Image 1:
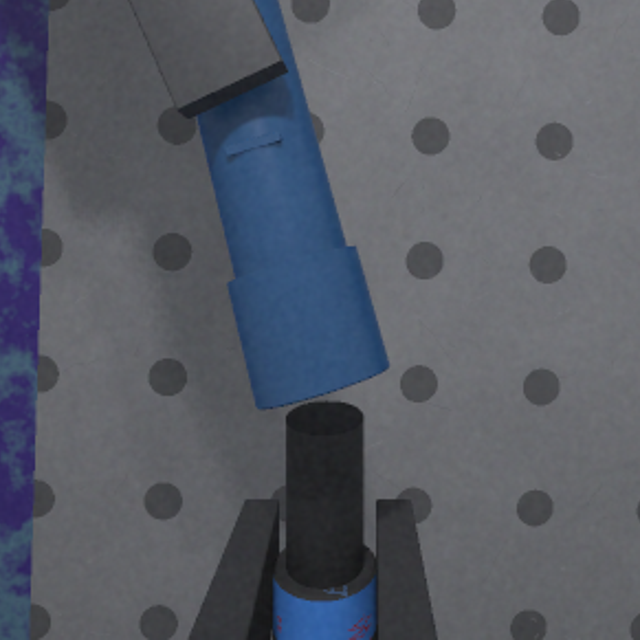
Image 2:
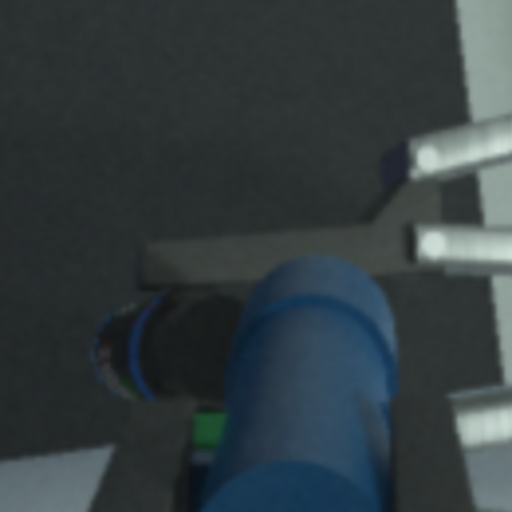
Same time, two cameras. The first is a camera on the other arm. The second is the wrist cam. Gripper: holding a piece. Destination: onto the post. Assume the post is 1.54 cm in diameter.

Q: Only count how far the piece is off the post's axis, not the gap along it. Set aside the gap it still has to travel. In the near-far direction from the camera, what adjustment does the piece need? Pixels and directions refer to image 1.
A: Move it farther from the camera.

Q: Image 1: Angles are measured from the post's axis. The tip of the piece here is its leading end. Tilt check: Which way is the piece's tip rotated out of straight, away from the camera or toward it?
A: The tip is rotated 16.7° toward the camera.

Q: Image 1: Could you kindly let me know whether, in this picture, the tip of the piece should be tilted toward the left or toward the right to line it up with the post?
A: The tip should be tilted toward the left.

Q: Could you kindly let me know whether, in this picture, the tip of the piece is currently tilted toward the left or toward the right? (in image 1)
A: The tip is tilted toward the right.

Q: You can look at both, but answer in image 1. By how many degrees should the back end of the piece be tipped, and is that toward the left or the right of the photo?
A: 15.2°, toward the right.
